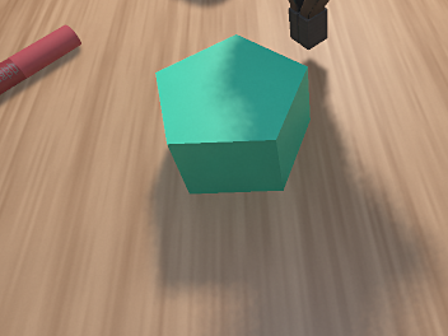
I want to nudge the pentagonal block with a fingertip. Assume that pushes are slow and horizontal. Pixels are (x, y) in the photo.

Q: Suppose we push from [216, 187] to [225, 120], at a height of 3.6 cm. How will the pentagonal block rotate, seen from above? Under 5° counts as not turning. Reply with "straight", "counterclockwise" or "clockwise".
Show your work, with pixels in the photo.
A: In the photo, it goes mostly up.
The center of mass is at [235, 115]. Projected to the push's height, it's at [231, 96].
The push's line passes through the center of mass.
Pushing up, through the center of mass, slides it with almost no turn.
Answer: straight
